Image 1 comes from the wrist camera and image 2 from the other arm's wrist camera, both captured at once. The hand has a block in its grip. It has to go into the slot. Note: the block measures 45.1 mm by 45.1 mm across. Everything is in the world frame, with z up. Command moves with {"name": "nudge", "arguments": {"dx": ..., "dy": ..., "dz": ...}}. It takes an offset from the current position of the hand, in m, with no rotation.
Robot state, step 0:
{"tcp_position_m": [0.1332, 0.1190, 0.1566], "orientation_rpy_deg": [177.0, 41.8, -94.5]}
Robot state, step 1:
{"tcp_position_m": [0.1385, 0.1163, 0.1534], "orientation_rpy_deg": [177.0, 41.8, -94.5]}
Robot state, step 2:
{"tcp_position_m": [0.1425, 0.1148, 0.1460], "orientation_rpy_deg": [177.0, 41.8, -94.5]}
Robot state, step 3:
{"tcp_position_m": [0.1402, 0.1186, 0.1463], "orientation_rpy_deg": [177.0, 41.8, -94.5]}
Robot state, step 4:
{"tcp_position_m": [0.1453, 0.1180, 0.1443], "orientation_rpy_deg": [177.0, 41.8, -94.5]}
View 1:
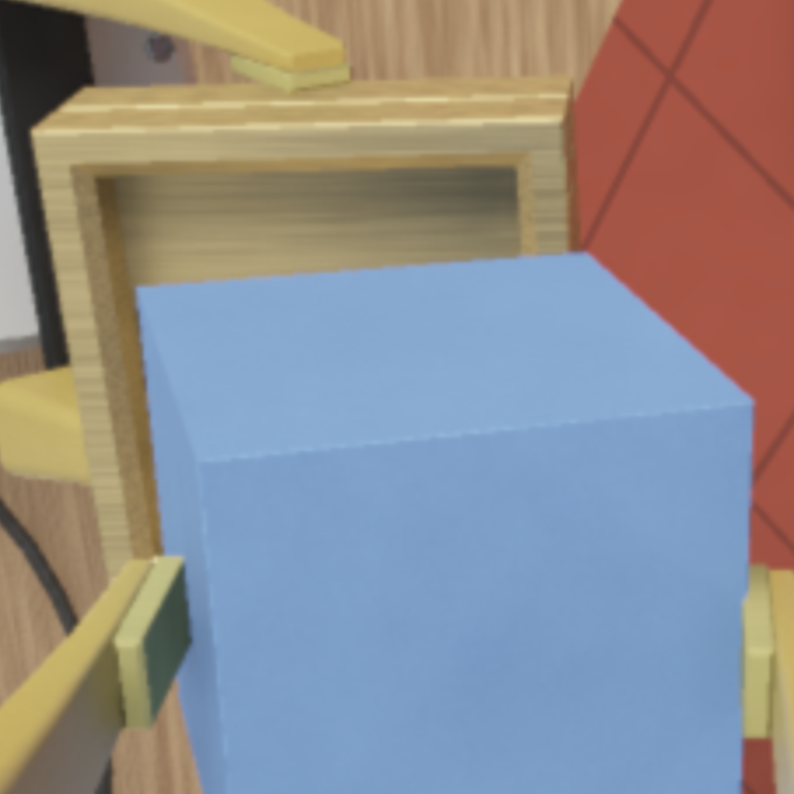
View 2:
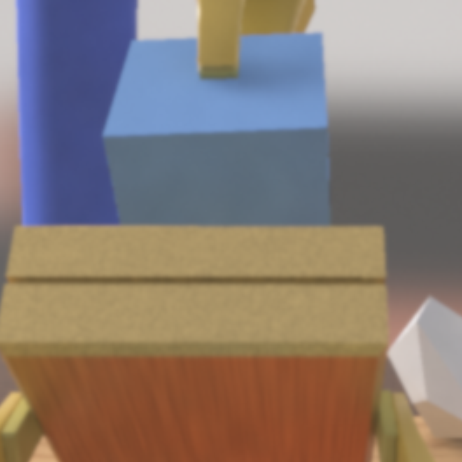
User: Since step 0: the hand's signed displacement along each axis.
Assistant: [0.0121, -0.0010, -0.0123]
